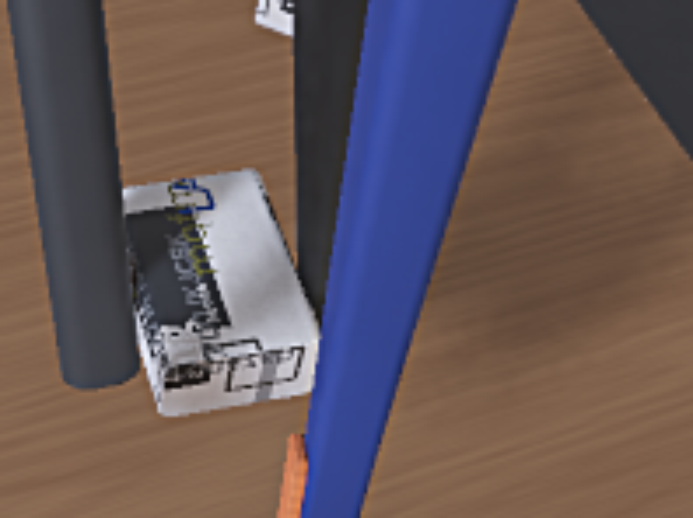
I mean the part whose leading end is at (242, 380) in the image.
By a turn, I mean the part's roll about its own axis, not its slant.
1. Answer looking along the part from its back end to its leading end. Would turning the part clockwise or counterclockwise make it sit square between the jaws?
clockwise

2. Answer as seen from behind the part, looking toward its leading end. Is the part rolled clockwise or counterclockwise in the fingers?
counterclockwise

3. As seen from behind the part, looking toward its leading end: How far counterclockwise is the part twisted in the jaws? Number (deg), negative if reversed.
4
